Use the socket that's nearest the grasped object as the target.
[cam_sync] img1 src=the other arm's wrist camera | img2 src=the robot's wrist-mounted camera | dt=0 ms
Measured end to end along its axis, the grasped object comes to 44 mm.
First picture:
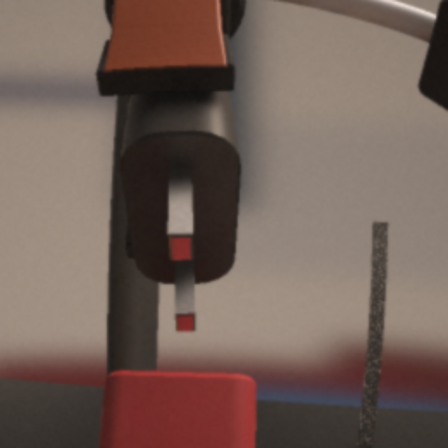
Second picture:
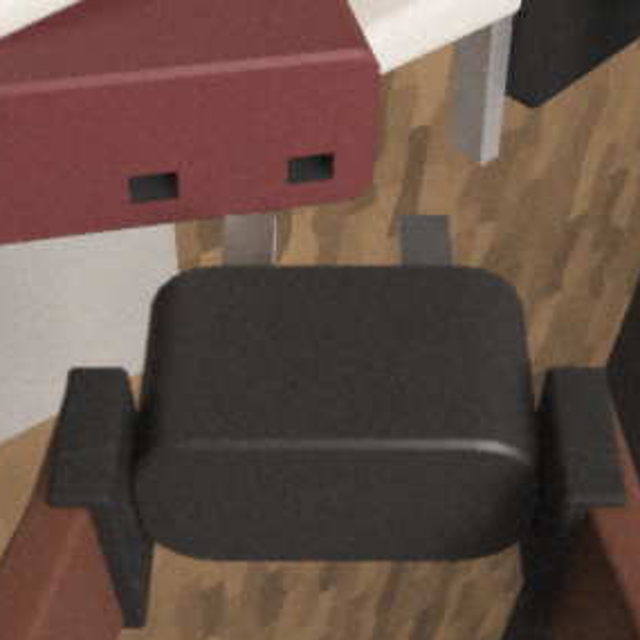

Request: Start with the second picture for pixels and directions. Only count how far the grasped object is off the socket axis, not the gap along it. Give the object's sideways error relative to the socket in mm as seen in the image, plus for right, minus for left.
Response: +10.9 mm
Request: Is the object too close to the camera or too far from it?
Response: Too close
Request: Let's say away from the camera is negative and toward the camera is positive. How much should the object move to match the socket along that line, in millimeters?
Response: -1.2 mm
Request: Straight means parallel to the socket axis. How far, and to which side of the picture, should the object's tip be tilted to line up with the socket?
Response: 15° to the left
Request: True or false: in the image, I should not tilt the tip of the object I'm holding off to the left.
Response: False
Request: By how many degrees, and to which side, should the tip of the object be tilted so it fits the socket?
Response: 15° to the left
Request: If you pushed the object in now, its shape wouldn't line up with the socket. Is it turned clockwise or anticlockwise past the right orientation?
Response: It's turned anticlockwise past it.
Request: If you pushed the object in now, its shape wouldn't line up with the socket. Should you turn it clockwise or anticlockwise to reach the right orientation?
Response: Turn it clockwise.
